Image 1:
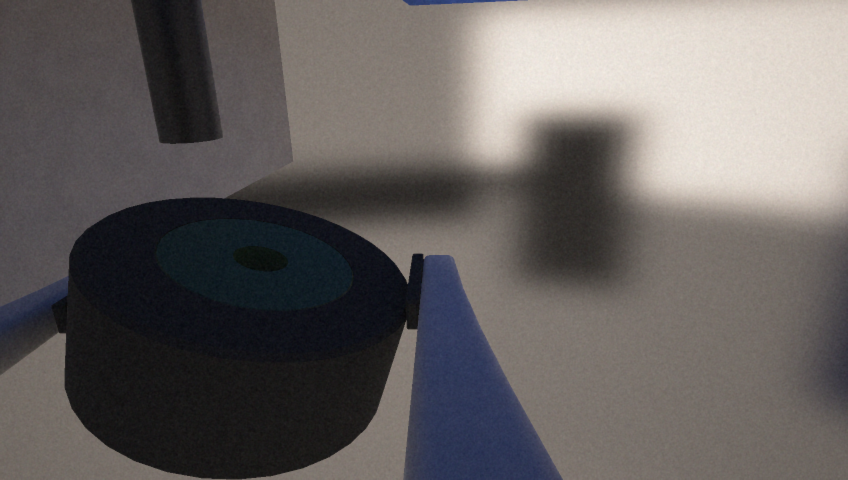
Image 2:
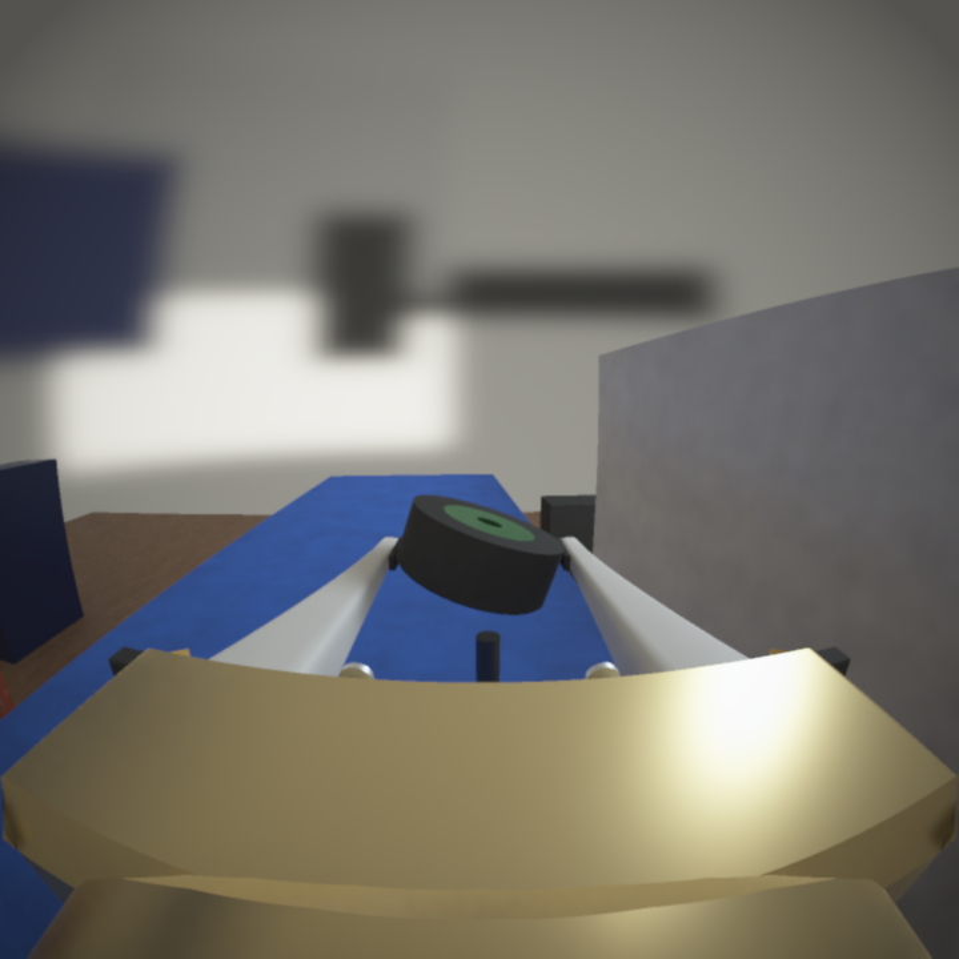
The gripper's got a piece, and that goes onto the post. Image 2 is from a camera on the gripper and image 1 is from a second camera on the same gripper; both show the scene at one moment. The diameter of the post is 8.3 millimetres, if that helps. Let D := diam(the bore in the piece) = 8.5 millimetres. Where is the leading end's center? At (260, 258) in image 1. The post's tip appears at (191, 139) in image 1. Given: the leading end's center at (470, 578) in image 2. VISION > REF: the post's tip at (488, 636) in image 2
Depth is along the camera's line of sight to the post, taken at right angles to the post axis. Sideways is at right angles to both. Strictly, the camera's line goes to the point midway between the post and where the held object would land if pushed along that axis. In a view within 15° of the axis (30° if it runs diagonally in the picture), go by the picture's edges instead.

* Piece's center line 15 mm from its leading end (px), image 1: (246, 335)
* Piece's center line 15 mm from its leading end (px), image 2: (484, 536)
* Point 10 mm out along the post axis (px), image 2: (488, 609)
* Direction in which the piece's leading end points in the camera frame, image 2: [-0.31, 0.94, 0.12]
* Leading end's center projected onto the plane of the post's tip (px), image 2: (470, 631)
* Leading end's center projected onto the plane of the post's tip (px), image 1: (242, 134)
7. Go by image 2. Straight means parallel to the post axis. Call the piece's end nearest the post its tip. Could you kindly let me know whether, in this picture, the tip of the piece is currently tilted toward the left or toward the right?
The tip is tilted toward the left.
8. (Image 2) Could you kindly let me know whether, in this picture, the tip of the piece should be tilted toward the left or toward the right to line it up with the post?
The tip should be tilted toward the right.
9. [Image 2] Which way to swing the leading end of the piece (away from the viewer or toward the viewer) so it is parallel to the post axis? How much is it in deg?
Away, 2 degrees
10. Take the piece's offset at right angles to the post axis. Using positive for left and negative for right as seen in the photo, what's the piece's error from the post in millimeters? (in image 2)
+6 mm
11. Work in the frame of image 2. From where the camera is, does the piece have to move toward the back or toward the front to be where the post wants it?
front
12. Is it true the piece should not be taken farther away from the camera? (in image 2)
Yes
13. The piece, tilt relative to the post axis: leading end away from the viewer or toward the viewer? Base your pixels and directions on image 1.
Toward
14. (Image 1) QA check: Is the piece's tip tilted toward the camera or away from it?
The tip is tilted 9° toward the camera.
